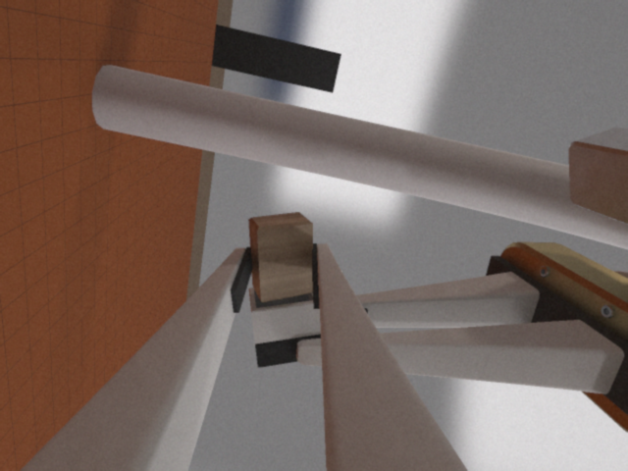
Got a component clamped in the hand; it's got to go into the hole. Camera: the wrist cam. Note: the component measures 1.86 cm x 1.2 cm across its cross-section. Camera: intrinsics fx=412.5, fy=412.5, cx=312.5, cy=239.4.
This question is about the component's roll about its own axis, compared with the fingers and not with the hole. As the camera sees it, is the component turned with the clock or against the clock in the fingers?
against
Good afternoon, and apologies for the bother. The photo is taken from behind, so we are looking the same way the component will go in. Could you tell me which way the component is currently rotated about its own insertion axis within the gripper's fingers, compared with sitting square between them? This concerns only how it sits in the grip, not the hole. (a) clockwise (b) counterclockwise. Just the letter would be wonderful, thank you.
b
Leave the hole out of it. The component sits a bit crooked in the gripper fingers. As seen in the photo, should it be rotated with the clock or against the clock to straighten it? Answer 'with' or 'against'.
with
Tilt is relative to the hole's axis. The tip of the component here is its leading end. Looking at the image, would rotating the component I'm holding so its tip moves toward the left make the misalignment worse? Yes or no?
Yes
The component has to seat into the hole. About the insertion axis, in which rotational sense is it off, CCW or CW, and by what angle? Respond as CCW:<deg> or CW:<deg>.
CCW:10.4
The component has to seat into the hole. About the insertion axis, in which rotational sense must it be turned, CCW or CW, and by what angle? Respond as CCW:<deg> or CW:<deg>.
CW:10.4
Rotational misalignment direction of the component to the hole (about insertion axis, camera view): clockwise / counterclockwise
counterclockwise
